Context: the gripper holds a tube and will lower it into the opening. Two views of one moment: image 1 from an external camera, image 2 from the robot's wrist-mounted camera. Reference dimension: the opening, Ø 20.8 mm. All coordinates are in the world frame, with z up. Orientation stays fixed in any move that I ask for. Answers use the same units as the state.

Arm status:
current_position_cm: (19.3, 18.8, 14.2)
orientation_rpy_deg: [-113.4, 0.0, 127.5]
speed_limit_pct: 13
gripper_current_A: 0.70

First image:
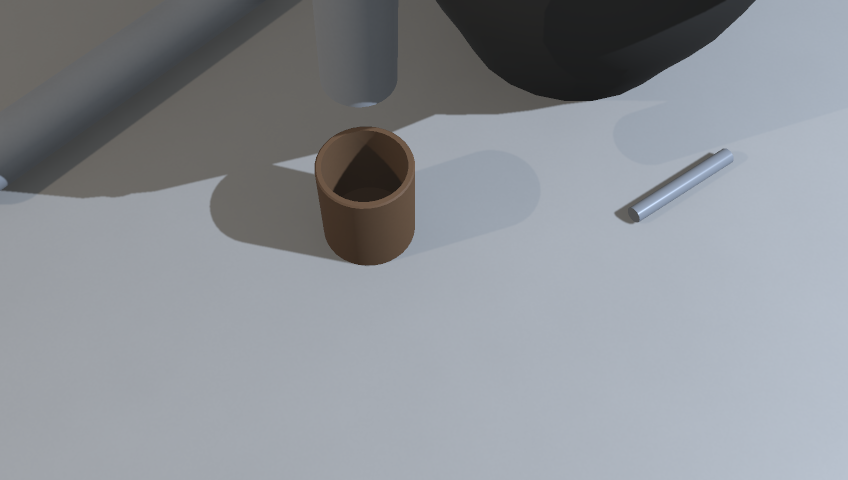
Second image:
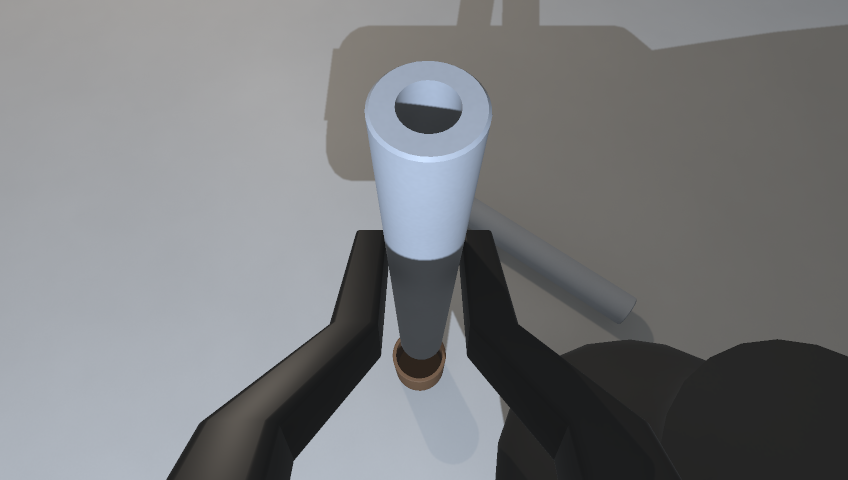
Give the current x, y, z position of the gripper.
(19.3, 18.8, 14.2)
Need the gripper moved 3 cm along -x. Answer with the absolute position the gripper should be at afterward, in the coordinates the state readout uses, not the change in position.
(16.3, 18.8, 14.2)
